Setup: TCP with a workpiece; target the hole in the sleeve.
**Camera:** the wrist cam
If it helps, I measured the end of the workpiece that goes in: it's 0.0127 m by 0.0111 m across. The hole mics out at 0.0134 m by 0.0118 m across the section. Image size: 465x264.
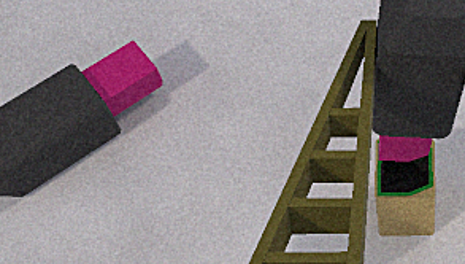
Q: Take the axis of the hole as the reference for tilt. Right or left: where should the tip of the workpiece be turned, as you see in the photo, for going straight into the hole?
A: right
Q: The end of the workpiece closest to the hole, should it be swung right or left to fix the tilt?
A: It should be swung right.
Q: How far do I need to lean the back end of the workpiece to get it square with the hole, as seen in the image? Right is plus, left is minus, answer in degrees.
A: -6.5°
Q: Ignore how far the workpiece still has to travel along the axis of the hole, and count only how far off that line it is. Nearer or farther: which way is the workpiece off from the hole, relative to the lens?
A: Nearer
